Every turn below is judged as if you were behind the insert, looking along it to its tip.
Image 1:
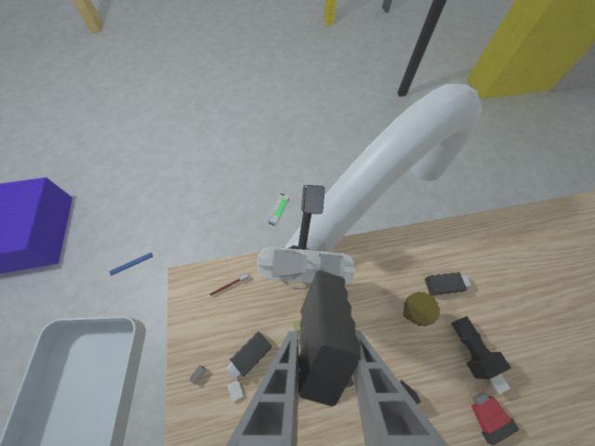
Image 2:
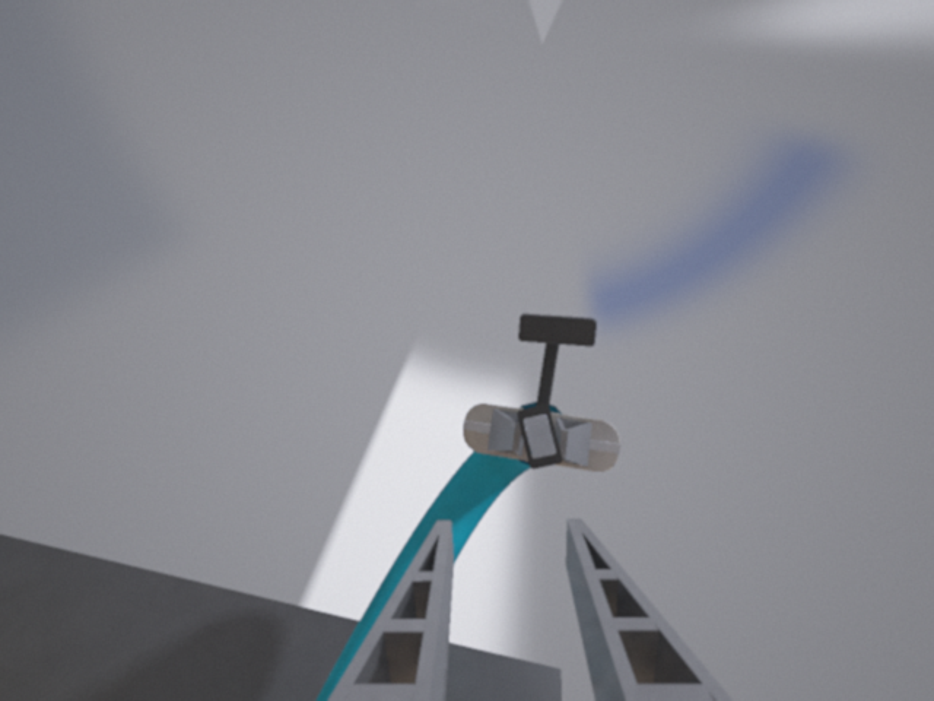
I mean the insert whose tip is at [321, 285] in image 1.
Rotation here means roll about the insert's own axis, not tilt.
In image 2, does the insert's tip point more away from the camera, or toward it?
toward
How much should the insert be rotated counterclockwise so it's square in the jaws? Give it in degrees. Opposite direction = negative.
21
